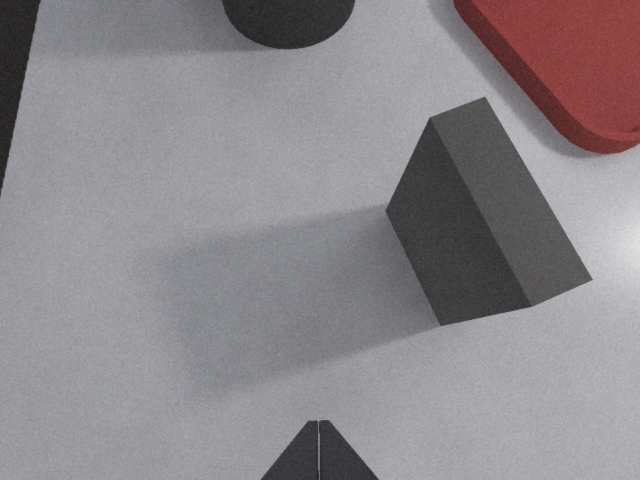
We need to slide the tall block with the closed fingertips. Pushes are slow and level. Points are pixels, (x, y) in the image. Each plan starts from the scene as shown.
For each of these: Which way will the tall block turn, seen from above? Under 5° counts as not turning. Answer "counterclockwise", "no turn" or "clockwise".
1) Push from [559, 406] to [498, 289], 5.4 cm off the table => no turn
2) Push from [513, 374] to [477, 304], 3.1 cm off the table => no turn
